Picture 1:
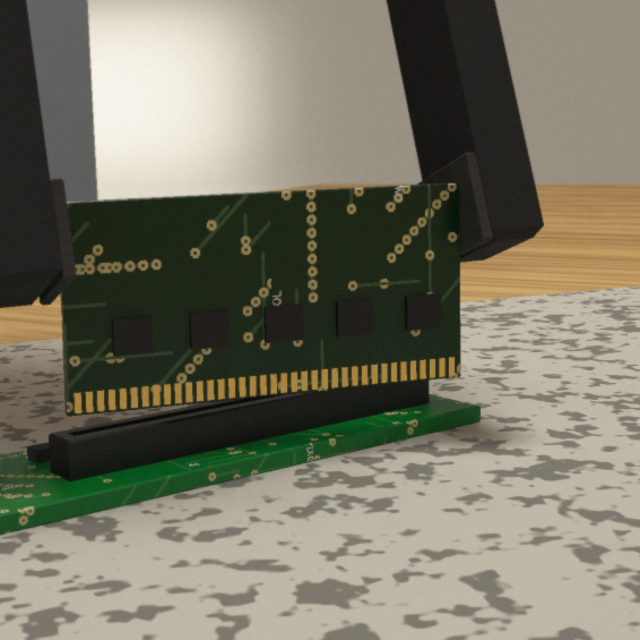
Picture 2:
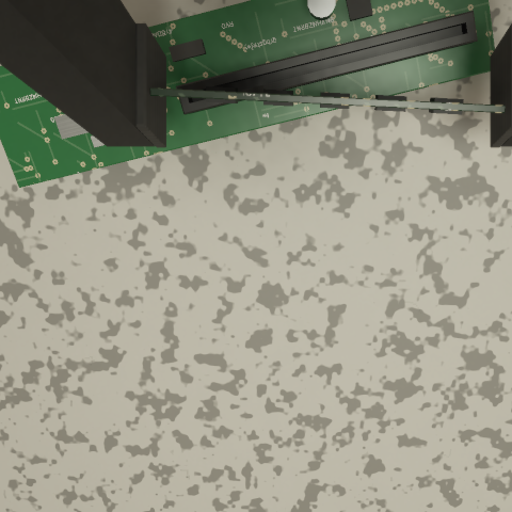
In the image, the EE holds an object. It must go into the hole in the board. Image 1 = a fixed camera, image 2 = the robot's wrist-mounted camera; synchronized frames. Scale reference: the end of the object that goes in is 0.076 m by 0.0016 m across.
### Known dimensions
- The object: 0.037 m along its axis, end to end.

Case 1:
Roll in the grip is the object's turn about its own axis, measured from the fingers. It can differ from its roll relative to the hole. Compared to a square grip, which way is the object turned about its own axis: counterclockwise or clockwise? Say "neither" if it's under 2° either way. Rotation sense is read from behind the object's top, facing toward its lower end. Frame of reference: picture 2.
clockwise
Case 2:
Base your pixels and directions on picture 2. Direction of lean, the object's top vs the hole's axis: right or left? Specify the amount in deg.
right, 1°
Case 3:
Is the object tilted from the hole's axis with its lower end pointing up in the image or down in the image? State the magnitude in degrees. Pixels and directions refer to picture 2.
0°
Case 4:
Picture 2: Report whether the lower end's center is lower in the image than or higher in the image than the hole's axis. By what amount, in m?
lower, 0.0092 m
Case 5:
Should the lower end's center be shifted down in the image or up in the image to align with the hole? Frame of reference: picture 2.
up
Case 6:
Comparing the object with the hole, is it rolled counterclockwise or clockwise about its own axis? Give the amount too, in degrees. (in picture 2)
clockwise, 16°
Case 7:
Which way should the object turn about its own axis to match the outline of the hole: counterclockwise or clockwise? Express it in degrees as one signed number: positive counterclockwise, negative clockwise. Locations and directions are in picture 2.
16
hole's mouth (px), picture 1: (254, 398)
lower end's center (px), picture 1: (272, 394)
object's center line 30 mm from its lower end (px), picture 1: (268, 231)
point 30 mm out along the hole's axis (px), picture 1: (247, 241)
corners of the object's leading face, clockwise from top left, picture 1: (74, 413), (449, 376), (453, 377), (76, 415)
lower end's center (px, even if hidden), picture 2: (325, 99)
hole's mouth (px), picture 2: (325, 63)
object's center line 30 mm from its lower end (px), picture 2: (328, 100)
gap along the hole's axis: 0.0026 m
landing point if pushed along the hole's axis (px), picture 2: (325, 99)
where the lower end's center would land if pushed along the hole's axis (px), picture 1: (273, 408)
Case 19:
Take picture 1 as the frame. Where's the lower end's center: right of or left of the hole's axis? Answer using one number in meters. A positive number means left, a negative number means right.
-0.0035
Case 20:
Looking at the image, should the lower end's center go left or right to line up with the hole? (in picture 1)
left
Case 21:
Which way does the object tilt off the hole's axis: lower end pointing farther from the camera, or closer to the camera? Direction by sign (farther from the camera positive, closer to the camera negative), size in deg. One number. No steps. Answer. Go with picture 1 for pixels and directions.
0
